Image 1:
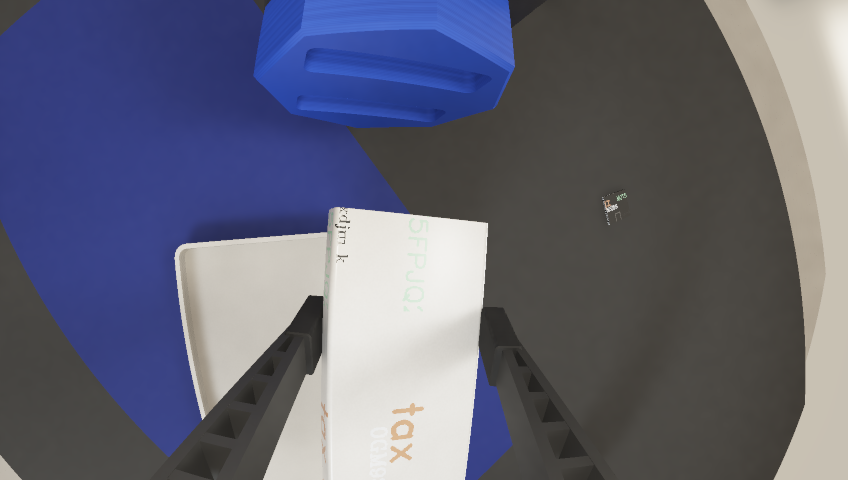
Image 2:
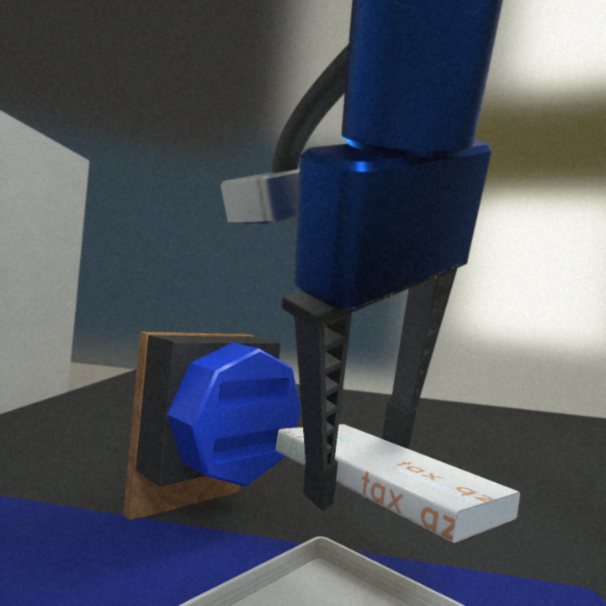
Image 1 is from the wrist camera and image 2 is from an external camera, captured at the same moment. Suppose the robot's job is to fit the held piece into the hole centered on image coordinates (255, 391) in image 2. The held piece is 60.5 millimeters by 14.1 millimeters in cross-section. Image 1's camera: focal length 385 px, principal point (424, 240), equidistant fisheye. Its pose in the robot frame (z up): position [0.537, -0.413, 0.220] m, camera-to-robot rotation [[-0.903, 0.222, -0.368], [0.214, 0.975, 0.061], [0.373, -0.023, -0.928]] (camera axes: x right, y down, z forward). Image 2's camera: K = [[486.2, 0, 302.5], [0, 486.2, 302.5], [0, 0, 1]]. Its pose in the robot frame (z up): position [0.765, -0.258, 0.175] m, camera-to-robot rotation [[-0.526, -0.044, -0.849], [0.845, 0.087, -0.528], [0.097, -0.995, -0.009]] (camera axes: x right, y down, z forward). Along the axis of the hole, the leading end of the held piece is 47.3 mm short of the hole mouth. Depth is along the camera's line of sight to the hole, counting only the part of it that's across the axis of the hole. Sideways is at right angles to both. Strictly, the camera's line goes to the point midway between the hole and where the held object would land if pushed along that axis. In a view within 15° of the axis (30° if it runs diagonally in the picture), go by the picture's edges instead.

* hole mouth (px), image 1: (400, 71)
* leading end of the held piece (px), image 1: (411, 216)
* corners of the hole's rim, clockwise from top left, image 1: (307, 46), (495, 77), (471, 94), (302, 71)
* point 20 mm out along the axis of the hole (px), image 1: (399, 126)
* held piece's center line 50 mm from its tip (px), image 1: (403, 348)
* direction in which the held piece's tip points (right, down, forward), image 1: [0.06, -1.00, 0.03]
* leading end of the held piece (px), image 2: (312, 437)
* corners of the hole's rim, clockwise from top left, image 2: (219, 381), (289, 377), (287, 400), (217, 407)
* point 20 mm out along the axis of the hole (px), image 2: (274, 397)
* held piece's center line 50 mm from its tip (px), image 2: (370, 462)
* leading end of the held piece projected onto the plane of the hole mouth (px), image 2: (265, 419)
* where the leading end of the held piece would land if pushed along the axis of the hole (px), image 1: (412, 97)
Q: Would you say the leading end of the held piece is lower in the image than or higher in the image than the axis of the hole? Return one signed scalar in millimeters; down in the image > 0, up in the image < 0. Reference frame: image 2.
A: 16.1
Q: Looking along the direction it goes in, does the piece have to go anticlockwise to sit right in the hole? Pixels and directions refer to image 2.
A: Yes
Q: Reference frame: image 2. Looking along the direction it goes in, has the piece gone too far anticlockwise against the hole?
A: No
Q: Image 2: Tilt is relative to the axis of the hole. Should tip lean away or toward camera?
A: toward
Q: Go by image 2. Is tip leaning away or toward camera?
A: away
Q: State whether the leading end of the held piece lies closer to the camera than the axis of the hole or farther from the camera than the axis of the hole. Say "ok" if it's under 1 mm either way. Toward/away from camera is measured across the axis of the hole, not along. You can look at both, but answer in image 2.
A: farther
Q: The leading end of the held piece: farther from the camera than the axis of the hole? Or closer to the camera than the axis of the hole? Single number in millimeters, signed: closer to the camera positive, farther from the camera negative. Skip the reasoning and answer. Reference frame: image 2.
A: -18.3
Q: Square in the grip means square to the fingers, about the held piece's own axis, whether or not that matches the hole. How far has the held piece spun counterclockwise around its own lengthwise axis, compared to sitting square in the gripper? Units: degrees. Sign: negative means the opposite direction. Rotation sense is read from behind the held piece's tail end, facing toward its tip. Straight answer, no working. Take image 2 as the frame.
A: -23
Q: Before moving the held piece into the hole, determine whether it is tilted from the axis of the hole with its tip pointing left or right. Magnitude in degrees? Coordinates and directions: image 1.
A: right, 4°
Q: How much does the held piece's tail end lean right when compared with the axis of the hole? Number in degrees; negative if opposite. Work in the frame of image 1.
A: -4
